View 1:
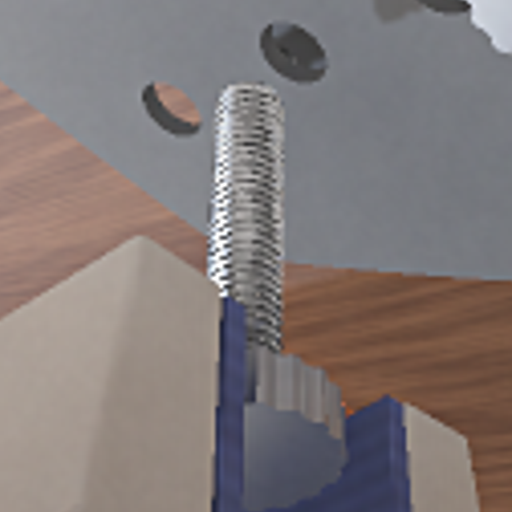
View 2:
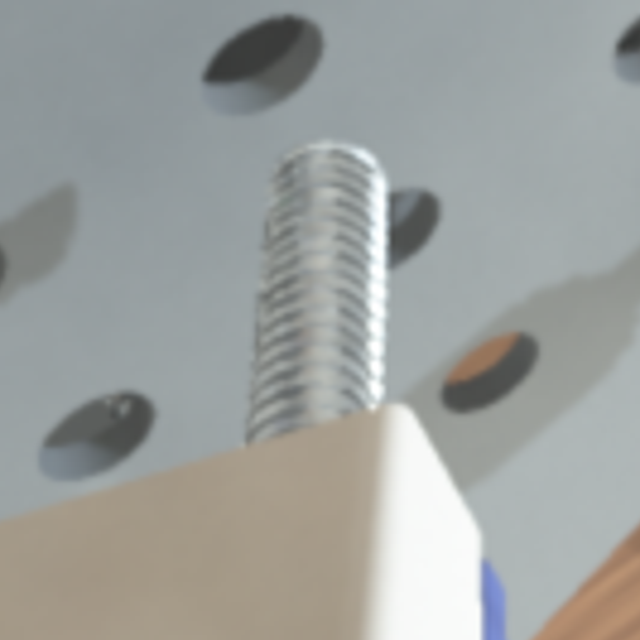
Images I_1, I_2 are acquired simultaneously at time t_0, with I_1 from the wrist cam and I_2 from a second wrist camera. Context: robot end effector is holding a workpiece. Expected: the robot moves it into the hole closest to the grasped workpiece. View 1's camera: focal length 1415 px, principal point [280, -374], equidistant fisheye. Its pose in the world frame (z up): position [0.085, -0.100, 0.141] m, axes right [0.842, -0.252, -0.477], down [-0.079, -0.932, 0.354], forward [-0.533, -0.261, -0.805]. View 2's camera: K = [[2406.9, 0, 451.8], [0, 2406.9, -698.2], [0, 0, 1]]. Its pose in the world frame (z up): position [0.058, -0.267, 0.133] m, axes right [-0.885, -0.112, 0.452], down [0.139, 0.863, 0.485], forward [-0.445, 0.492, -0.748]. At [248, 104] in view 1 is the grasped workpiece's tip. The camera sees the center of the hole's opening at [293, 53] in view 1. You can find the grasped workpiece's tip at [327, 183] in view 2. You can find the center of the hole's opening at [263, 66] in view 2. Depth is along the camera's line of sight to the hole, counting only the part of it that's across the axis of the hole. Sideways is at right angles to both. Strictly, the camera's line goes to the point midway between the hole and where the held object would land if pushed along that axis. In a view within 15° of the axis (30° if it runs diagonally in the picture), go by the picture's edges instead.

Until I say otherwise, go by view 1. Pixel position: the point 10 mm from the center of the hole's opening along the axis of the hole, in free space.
[238, 118]
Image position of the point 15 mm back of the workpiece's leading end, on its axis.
[245, 227]
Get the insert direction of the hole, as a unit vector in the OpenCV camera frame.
[0.48, -0.35, 0.80]
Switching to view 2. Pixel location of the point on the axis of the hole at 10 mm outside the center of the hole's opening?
[343, 213]
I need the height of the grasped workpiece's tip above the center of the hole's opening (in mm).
8 mm
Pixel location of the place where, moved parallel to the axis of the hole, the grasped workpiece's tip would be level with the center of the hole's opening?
[264, 66]
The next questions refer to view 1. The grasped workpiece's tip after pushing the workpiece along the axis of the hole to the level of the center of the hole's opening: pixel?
[292, 52]
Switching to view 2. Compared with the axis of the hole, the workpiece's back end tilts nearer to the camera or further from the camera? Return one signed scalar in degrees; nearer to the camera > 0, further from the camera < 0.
18
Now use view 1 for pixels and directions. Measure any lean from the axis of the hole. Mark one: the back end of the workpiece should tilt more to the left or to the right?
left
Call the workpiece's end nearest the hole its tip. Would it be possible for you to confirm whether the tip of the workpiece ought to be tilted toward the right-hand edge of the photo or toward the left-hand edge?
It ought to be tilted toward the right-hand edge.
